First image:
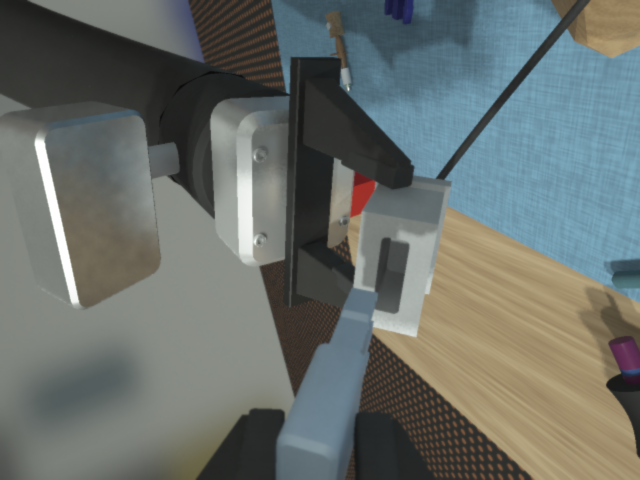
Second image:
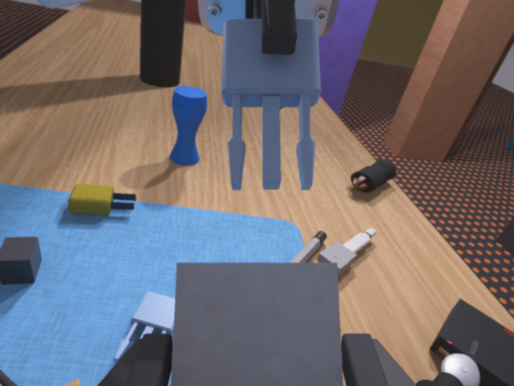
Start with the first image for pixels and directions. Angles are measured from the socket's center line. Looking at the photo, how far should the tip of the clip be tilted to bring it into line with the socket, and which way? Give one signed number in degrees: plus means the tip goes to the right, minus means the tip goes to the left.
2°
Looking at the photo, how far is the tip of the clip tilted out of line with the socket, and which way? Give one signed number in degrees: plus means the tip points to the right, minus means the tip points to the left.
-2°
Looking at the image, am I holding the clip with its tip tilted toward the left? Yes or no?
Yes
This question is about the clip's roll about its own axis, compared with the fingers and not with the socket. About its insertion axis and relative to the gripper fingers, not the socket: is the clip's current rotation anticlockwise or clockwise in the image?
clockwise
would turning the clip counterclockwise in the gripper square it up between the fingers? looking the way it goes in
yes
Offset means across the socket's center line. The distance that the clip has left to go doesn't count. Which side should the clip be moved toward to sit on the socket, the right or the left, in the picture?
right
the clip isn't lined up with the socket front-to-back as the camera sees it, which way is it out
back, away from the camera
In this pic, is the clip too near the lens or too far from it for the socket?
Too far
